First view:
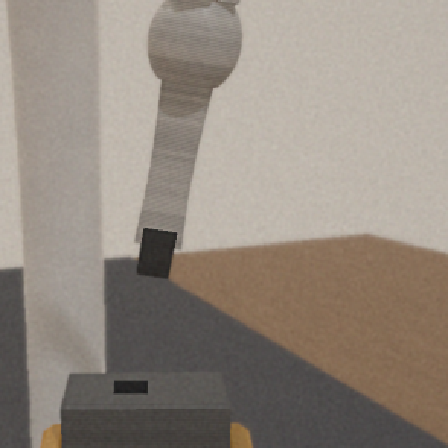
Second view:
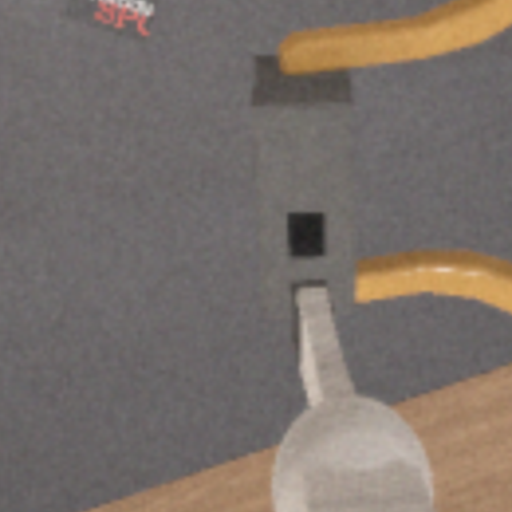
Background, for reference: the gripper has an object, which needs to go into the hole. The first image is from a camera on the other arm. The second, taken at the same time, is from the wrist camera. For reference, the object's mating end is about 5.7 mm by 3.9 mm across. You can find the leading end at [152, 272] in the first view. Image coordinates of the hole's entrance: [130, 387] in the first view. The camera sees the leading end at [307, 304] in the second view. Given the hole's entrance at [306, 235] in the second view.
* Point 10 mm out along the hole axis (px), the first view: [129, 337]
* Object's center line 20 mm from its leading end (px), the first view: [172, 162]
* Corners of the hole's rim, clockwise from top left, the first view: [114, 380], [147, 380], [147, 393], [112, 393]
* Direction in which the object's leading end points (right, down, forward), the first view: [-0.15, 0.94, 0.31]
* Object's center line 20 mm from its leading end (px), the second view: [327, 386]
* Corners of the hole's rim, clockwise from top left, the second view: [287, 213], [324, 211], [325, 256], [288, 258]
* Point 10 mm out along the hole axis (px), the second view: [307, 278]
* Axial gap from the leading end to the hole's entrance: 22.1 mm
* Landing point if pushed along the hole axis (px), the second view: [304, 205]
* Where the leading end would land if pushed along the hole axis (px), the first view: [153, 386]
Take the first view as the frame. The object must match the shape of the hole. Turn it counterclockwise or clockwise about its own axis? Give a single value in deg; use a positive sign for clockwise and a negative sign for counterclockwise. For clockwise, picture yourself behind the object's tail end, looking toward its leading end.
-1
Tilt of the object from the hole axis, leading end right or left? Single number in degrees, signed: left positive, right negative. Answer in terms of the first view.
10
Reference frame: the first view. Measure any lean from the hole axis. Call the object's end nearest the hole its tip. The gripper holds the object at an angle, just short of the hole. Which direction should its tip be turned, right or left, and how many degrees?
Right, 10 degrees
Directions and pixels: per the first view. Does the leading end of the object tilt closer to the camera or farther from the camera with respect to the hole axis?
Farther
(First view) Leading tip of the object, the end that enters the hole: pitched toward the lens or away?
Away
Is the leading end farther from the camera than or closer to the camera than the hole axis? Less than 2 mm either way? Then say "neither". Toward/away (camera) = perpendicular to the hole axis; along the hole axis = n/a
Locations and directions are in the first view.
neither
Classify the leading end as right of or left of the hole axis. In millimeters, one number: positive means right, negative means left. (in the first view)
4.1
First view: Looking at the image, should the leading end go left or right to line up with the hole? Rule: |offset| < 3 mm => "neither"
Left
